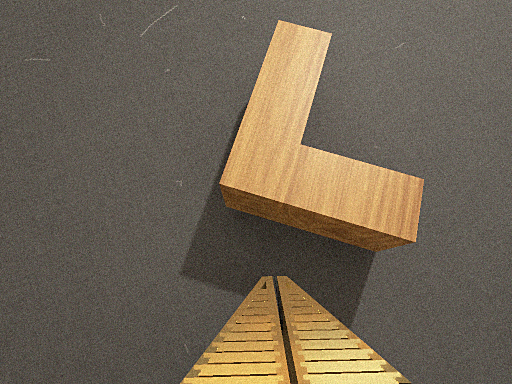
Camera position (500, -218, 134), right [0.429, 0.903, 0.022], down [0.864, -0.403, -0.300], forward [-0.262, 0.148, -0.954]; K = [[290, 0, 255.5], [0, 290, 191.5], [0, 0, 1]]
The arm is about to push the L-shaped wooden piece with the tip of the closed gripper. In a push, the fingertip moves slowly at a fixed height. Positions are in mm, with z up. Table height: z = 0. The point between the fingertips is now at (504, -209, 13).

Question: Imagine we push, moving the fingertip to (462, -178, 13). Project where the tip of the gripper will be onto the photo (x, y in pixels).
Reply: (294, 165)

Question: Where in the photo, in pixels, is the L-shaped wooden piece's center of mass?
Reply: (299, 151)

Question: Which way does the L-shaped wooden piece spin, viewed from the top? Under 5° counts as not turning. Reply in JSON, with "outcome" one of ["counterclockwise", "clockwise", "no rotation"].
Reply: {"outcome": "no rotation"}
